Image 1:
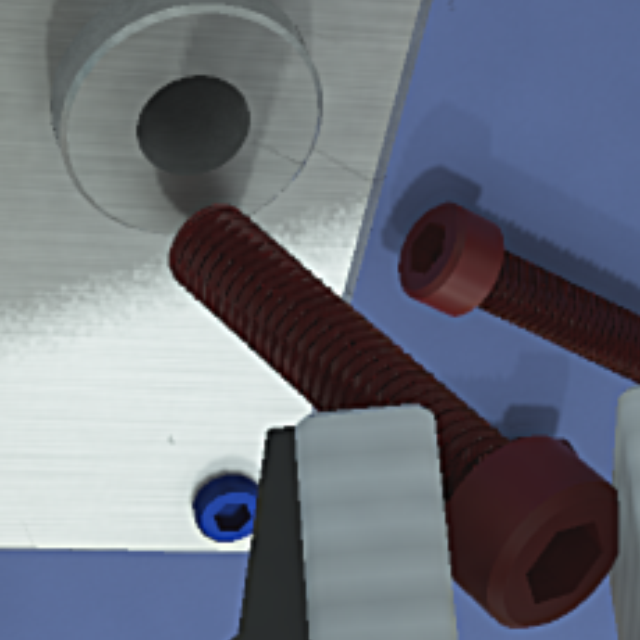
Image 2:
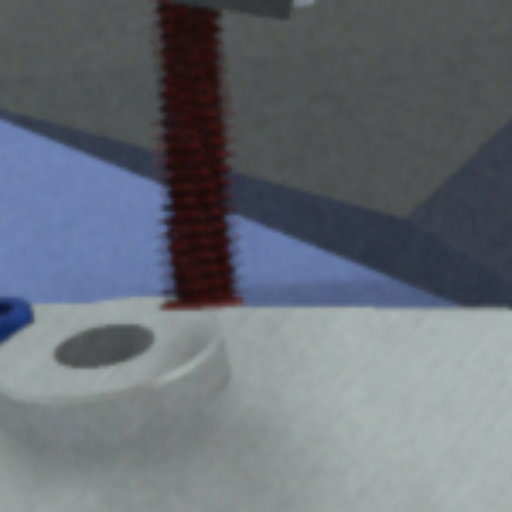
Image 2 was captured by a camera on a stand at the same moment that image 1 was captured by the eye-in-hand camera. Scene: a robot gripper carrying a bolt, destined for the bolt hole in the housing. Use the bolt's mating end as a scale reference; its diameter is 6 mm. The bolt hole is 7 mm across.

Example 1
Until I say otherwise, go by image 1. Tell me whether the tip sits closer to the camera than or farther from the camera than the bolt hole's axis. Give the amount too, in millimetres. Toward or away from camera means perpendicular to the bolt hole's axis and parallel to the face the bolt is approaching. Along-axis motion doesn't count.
6.9 mm farther
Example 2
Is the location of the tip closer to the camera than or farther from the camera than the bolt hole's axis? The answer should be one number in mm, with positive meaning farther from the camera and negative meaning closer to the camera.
+6.9
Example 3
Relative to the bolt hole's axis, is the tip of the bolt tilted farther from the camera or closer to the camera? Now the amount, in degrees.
8.0 degrees closer
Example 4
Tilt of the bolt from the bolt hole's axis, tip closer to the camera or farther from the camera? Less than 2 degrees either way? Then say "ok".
Closer
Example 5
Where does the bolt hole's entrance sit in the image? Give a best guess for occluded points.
(193, 126)
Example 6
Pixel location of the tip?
(206, 244)
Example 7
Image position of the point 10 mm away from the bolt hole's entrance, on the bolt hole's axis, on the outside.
(229, 216)
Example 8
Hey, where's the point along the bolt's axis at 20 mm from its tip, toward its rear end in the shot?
(404, 420)
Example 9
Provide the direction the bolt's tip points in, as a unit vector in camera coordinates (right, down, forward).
[-0.54, -0.49, 0.68]
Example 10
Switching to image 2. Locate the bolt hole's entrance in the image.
(104, 346)
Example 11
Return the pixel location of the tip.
(202, 307)
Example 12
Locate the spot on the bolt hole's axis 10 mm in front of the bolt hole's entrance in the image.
(80, 214)
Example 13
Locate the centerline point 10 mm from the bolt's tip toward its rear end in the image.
(195, 162)
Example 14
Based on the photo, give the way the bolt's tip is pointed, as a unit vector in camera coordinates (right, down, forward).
[0.06, 1.00, -0.06]
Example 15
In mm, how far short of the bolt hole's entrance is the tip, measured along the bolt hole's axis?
2.2 mm
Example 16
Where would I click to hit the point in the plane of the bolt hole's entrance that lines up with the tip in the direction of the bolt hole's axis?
(207, 336)
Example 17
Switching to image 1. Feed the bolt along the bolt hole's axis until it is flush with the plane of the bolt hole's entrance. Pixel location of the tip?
(199, 224)
